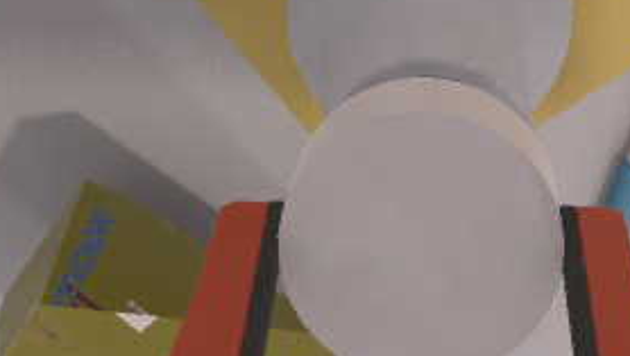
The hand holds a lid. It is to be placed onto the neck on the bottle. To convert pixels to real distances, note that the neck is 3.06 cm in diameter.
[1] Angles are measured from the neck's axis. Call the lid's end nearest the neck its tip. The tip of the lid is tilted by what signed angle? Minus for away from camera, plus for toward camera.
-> -9°
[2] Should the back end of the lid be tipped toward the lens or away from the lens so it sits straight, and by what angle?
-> Away from the lens, 9°
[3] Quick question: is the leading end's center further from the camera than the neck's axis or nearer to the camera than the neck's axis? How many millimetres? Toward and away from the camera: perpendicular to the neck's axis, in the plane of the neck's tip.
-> nearer, 1.0 mm
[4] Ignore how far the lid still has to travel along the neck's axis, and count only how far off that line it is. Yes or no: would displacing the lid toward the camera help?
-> No
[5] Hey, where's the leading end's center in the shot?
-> (423, 204)
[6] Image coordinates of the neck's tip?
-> (427, 157)
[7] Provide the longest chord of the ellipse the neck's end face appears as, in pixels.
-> 211 px
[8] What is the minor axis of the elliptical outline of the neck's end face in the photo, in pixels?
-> 185 px
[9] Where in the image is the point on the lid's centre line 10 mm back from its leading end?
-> (421, 238)
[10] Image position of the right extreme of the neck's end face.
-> (533, 158)
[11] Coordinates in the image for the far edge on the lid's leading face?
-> (421, 328)
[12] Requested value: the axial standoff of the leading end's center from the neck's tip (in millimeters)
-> 13.1 mm
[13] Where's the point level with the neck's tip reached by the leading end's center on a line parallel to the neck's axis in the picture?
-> (424, 151)
